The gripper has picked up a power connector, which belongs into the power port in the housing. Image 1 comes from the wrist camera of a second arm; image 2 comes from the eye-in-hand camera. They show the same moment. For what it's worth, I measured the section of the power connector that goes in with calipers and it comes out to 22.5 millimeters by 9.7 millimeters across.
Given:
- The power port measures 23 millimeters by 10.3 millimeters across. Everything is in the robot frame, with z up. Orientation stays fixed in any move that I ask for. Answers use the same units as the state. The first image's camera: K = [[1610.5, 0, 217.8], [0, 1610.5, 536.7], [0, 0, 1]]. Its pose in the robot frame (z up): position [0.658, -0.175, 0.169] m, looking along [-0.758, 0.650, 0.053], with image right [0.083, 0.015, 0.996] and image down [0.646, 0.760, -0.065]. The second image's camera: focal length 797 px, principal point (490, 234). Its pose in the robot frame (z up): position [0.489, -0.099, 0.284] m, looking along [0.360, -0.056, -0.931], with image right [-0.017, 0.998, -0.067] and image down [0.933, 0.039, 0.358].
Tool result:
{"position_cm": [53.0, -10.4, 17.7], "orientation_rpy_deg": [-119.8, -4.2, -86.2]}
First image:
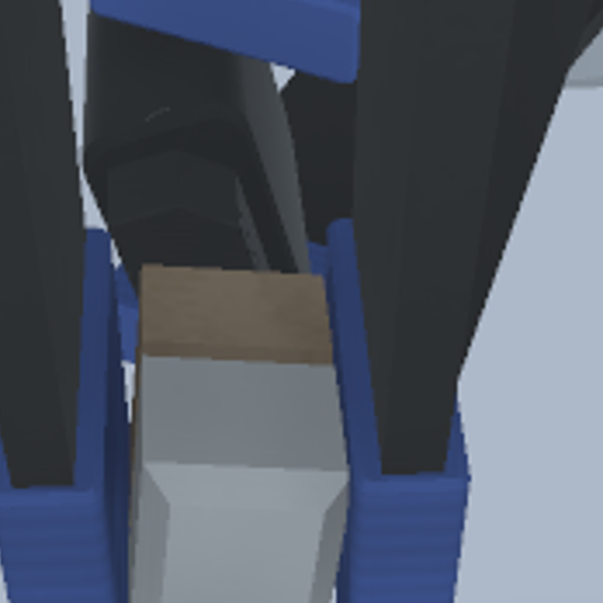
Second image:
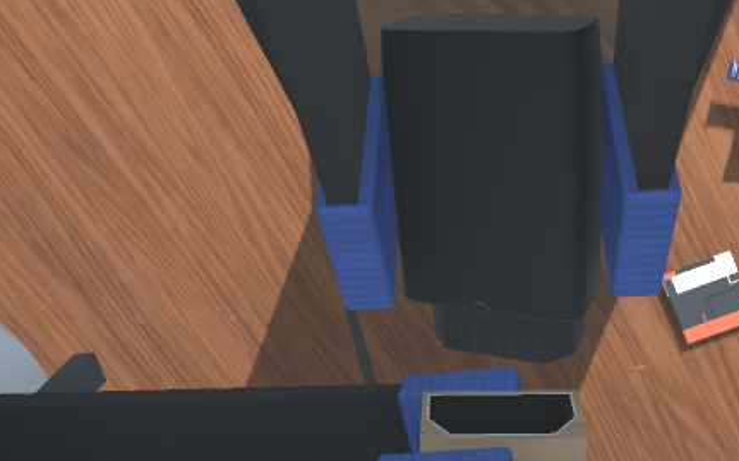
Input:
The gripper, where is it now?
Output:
[53.0, -10.4, 17.7]
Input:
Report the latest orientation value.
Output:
[-119.8, -4.2, -86.2]
